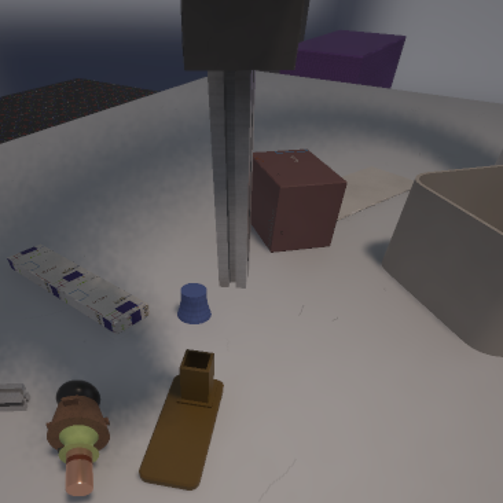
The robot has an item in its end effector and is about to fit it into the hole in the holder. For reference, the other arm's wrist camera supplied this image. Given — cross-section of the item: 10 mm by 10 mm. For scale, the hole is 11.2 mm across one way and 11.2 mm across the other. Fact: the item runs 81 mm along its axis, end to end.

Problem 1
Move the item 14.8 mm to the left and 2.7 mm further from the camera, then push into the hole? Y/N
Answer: No. Swing the item's rear end 4° to the right and 11° further from the camera, pivoting on its leading end. Then make that move, and push it straight in.
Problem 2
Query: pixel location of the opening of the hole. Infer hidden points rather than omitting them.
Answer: [197, 359]
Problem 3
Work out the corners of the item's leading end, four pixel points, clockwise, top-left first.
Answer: [223, 268], [249, 269], [245, 288], [219, 286]
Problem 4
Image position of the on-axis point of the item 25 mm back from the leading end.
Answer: [233, 210]
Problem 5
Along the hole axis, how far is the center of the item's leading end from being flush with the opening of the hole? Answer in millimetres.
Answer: 42.1 mm
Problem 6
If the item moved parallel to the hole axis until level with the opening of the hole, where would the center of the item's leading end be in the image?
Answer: [228, 364]
